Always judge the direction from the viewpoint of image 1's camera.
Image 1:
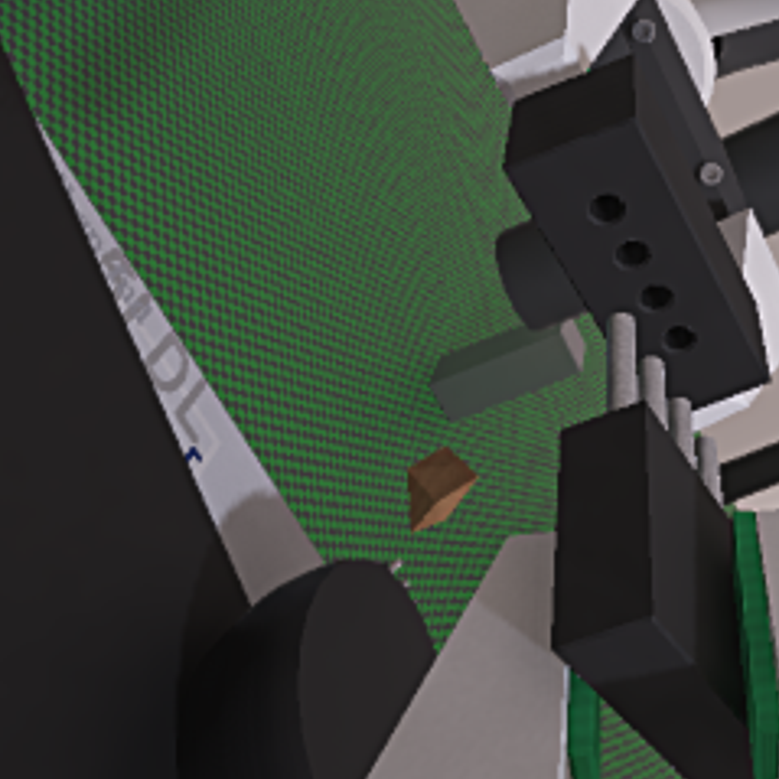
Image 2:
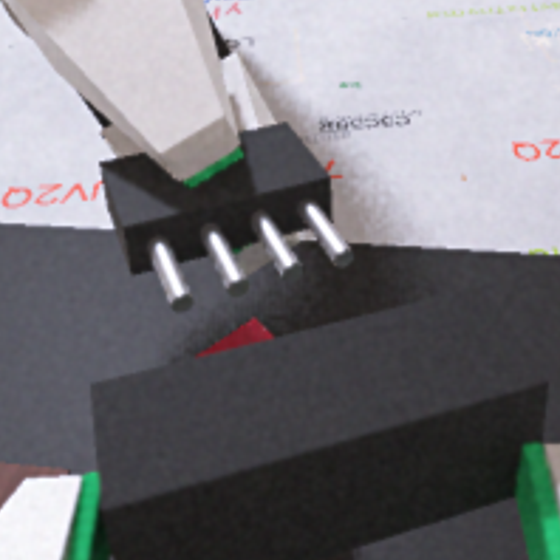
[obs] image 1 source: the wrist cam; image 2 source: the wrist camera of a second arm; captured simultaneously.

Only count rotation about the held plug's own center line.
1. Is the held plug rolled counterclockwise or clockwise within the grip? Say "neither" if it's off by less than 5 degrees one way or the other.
Counterclockwise
